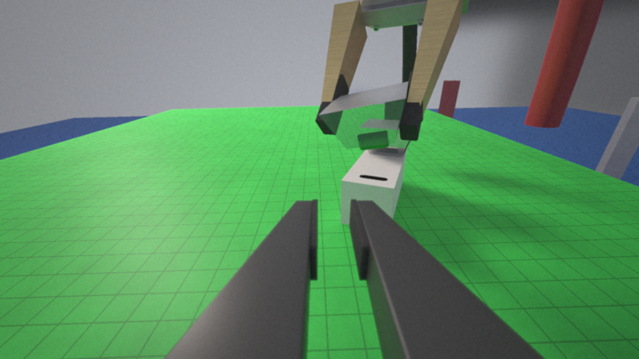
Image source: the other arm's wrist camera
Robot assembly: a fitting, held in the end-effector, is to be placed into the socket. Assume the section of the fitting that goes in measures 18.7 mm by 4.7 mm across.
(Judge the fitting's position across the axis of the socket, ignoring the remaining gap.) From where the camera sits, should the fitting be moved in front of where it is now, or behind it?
behind

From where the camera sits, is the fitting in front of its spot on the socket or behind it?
in front

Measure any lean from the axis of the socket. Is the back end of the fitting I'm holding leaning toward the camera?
Yes.

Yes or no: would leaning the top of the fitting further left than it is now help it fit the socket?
no

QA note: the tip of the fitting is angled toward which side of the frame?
Right

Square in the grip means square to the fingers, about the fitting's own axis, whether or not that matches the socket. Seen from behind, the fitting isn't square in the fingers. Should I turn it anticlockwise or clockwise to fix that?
clockwise
